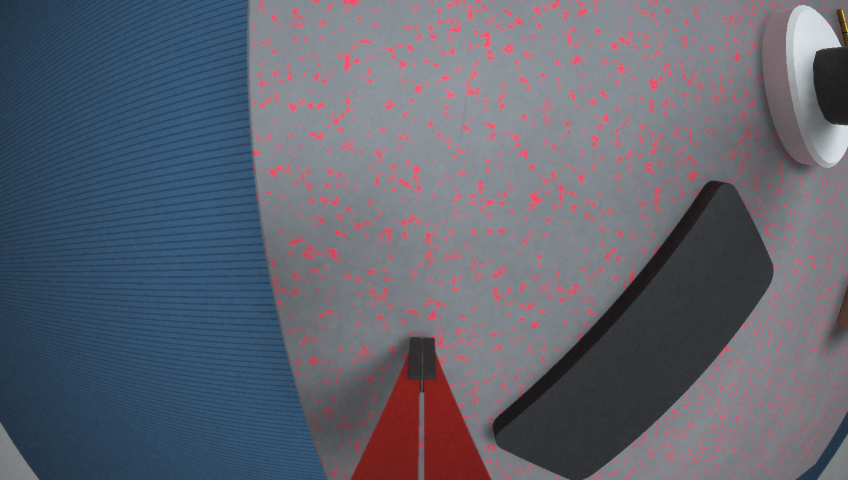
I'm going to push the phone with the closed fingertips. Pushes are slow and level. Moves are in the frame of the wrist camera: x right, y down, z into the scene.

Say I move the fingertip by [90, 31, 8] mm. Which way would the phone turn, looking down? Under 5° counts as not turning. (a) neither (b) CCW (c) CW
b

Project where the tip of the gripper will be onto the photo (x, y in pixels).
[611, 390]

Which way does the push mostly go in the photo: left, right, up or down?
right

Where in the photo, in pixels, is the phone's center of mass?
[654, 354]

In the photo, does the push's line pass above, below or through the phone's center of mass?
Below it

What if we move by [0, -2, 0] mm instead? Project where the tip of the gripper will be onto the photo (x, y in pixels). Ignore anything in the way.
[422, 338]

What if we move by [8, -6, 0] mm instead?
[443, 330]
